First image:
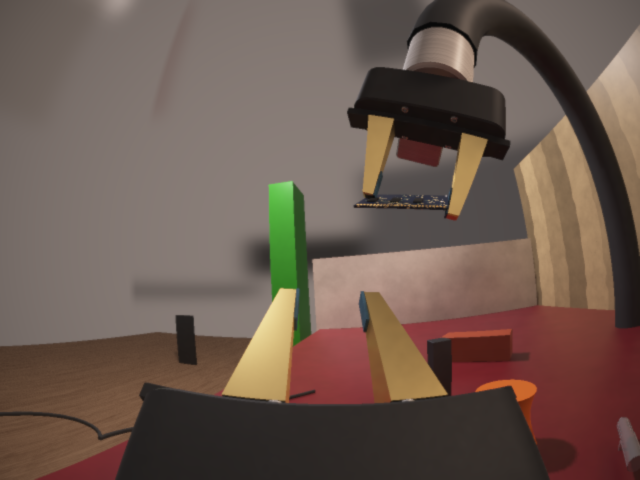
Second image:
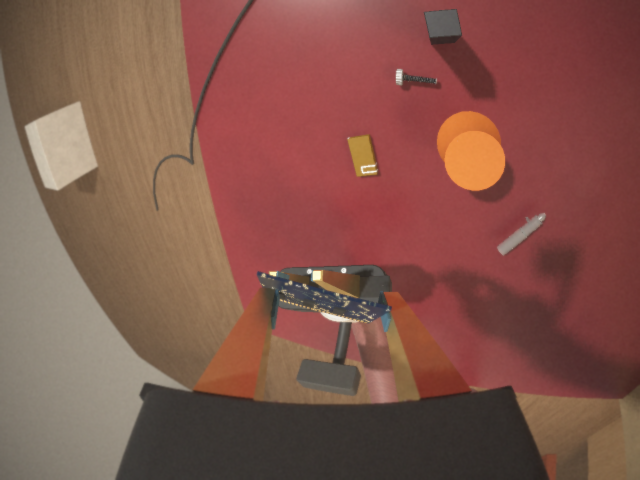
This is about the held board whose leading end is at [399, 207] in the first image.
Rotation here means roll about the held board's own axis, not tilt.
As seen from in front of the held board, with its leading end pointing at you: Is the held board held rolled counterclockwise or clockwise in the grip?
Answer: Counterclockwise

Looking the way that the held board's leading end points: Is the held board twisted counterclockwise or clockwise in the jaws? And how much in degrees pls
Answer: 13° clockwise

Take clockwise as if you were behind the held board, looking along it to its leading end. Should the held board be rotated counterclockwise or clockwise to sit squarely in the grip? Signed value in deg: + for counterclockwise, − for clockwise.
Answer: 13

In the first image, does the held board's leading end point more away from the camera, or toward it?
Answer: Toward

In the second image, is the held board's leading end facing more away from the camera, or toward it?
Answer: Away
